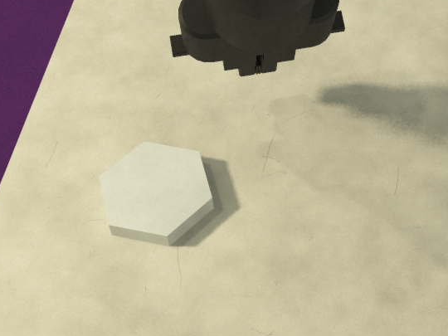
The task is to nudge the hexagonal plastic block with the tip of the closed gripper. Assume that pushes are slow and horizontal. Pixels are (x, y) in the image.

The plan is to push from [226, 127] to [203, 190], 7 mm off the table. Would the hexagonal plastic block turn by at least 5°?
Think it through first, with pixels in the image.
In the image, it goes mostly down.
The center of mass is at [156, 192].
The push's line passes right of the center of mass.
Pushing down, right of the center of mass, turns it clockwise.
Answer: Yes.
